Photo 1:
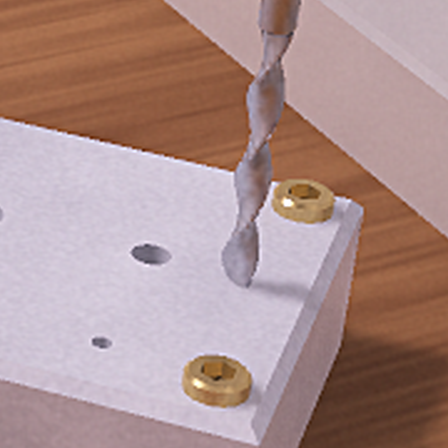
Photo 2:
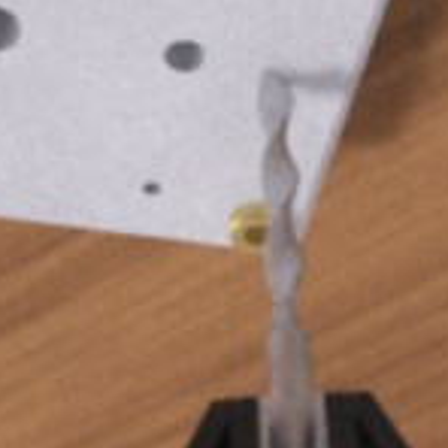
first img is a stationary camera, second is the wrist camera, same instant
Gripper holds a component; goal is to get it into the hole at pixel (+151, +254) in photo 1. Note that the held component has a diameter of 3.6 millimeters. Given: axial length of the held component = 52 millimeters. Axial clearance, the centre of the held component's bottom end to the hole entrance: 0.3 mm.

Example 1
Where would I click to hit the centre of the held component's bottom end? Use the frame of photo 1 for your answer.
(236, 277)

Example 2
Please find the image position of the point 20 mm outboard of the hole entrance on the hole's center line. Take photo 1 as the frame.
(175, 74)

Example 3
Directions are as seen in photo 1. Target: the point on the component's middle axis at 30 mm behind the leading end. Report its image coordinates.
(278, 14)

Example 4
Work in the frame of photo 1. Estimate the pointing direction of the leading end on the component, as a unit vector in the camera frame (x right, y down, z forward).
[-0.06, 0.86, 0.51]

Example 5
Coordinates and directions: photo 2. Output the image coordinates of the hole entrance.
(184, 56)

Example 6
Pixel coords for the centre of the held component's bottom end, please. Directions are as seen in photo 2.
(275, 79)

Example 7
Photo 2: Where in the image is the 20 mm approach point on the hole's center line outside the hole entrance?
(182, 214)

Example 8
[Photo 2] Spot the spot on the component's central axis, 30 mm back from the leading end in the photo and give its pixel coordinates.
(289, 349)

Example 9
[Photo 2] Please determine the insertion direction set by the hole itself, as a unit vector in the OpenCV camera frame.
[-0.03, -0.72, 0.70]

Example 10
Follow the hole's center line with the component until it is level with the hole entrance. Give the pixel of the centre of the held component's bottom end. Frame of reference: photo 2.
(275, 77)

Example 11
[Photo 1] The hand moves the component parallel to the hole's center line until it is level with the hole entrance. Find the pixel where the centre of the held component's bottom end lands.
(236, 280)

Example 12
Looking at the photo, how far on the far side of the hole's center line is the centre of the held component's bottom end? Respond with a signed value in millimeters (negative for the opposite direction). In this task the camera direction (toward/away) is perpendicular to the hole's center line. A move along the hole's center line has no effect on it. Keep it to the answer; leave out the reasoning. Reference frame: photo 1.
-2.5

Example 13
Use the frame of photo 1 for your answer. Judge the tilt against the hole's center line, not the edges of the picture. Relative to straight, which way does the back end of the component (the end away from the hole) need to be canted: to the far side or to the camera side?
Far side

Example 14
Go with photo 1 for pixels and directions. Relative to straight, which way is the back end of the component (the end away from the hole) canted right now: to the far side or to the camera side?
Camera side

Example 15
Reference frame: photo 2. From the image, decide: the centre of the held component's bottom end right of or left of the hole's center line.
Right

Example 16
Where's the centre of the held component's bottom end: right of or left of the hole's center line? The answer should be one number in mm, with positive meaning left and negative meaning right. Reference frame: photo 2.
-8.4
